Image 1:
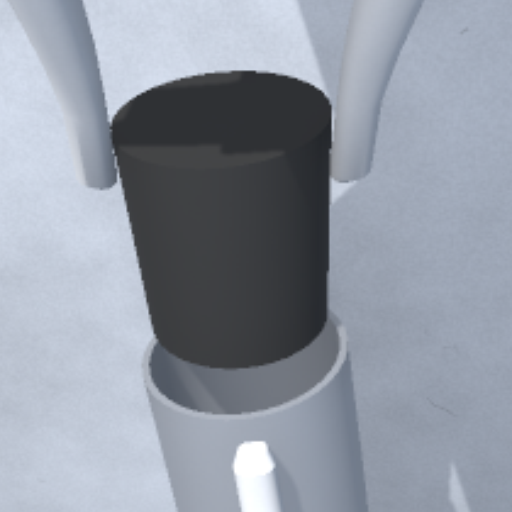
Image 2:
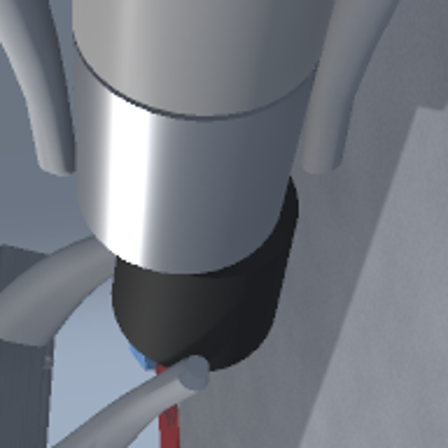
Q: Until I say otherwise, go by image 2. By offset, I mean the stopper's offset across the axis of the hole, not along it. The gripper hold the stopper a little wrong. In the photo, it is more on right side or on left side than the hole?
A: Right side
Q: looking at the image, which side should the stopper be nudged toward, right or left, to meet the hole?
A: left
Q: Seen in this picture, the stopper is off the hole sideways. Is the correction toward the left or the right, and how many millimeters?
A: Toward the left, 6 mm
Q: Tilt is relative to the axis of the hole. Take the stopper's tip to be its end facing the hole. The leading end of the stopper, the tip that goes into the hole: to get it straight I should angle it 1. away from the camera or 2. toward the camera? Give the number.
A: 1
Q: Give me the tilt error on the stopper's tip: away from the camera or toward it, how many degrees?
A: Toward the camera, 4°
